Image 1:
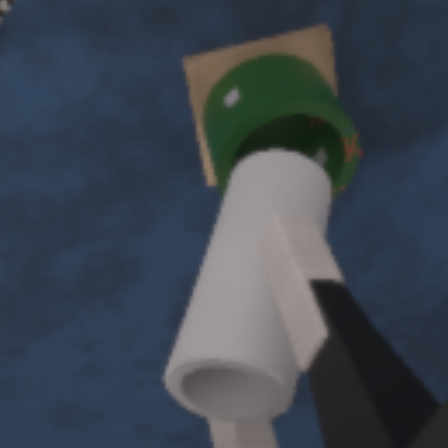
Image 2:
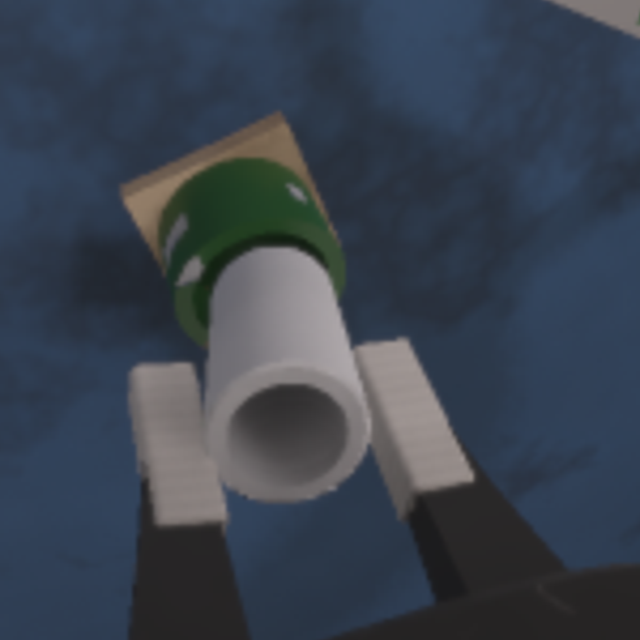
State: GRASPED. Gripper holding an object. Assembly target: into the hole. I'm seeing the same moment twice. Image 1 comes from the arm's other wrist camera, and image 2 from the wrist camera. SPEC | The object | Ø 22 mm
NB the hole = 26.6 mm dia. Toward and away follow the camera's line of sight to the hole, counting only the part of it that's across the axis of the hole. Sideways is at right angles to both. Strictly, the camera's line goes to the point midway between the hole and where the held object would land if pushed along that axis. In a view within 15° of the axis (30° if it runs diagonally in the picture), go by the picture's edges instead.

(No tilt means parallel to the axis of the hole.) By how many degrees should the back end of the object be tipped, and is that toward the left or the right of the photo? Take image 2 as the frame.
5°, toward the right.
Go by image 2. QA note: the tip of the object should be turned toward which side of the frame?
Left
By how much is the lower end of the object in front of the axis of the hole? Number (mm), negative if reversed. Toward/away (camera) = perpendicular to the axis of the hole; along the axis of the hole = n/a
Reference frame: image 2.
4
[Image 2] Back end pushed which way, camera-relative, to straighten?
Away from the camera.
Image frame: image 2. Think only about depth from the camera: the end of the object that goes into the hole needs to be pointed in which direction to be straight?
Toward the camera
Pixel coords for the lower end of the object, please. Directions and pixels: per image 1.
(280, 189)
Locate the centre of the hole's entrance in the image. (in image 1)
(288, 164)
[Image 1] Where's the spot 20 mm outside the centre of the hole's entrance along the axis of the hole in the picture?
(310, 219)
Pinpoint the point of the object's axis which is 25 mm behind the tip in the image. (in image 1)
(259, 276)
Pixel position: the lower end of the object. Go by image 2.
(272, 303)
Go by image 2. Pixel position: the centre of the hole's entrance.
(261, 290)
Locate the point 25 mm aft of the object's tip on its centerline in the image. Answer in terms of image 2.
(278, 357)
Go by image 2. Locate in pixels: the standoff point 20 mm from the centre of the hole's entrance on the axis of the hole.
(287, 357)
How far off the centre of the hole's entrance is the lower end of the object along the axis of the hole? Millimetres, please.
9 mm
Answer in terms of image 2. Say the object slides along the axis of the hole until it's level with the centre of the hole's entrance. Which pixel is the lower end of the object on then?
(260, 273)
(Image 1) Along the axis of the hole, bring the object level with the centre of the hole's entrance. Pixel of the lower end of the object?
(271, 164)
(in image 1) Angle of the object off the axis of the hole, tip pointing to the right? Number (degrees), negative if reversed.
22
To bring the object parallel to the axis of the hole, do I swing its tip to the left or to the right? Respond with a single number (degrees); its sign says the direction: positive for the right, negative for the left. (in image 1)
-22
